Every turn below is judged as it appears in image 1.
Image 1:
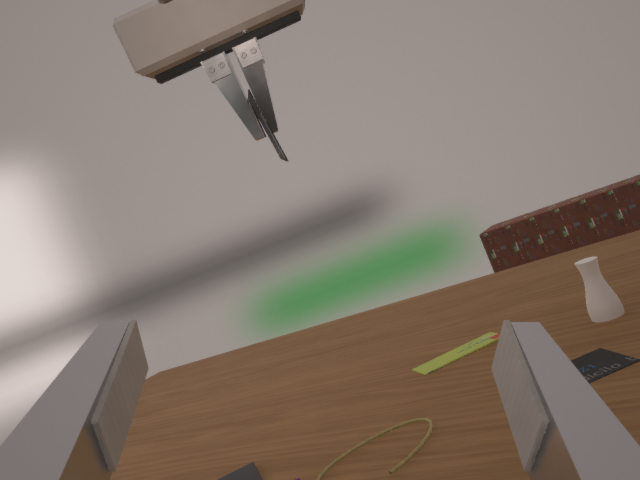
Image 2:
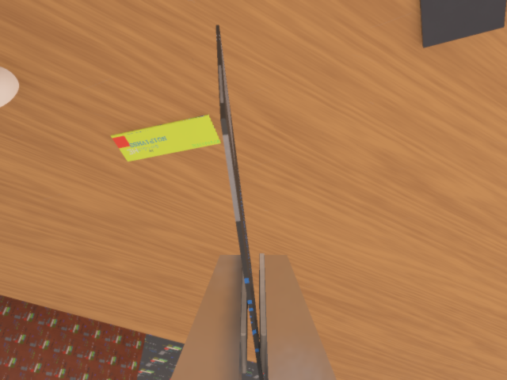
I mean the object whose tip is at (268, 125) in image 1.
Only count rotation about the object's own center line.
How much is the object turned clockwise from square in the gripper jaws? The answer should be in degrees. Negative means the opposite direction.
-4.7

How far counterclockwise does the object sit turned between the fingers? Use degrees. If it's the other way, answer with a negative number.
4.7
